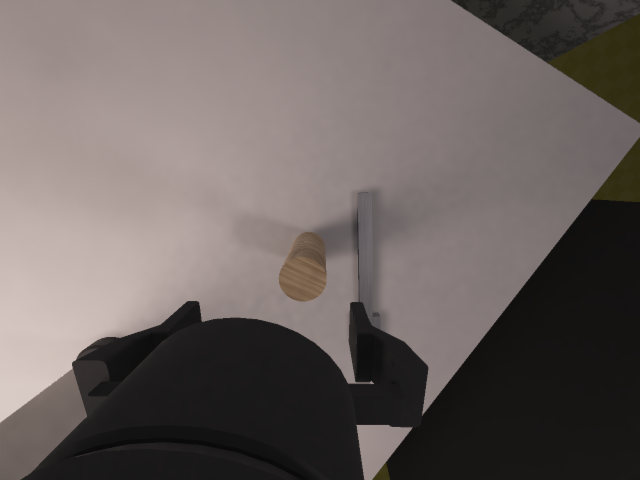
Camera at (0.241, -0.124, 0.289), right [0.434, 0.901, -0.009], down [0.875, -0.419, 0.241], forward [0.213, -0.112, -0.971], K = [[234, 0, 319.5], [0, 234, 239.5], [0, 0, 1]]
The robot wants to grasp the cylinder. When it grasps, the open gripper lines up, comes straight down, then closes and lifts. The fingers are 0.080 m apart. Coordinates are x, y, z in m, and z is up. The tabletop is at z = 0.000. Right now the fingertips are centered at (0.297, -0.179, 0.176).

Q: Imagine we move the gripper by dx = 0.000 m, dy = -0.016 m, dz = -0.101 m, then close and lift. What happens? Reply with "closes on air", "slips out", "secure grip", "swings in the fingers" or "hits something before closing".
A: hits something before closing

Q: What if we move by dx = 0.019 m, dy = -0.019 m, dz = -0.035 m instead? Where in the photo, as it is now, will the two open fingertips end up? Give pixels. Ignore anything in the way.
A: (219, 325) and (331, 325)

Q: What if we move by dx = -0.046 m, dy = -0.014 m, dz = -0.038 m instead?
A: (175, 241) and (294, 242)

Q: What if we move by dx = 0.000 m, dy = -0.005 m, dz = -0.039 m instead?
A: (223, 292) and (336, 292)

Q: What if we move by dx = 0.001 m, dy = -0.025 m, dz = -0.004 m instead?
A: (169, 335) and (308, 336)

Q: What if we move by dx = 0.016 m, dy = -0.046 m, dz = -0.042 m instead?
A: (189, 330) and (295, 331)

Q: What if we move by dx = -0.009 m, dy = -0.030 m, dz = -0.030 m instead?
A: (179, 302) and (297, 303)

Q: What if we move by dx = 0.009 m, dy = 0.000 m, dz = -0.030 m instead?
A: (231, 306) and (349, 307)

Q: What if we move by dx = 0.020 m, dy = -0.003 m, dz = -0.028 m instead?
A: (235, 322) and (352, 323)
